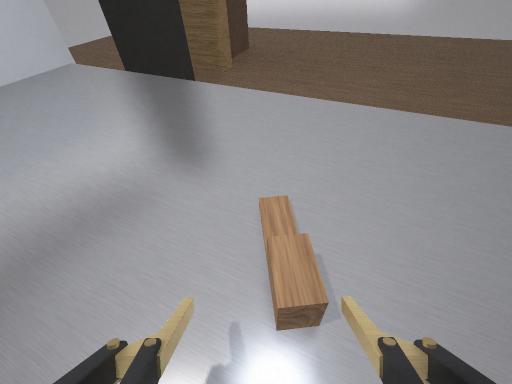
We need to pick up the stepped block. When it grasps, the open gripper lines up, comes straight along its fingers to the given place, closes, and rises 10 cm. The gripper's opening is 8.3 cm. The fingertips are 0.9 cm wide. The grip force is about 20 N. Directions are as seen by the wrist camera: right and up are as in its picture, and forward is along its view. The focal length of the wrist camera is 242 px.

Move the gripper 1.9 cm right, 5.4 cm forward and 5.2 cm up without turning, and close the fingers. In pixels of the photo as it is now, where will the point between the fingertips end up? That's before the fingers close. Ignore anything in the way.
(288, 207)

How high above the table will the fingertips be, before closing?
5.7 cm

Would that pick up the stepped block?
No

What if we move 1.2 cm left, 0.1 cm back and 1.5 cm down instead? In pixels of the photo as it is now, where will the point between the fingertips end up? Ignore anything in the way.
(246, 332)

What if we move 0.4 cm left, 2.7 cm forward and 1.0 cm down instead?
(258, 301)

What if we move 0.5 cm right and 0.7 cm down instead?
(276, 317)

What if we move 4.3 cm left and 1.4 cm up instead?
(190, 279)

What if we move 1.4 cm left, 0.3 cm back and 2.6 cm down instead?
(241, 354)

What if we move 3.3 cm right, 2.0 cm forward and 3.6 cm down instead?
(316, 346)

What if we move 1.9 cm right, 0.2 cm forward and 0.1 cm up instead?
(299, 302)

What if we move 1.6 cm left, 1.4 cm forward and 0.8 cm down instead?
(240, 306)
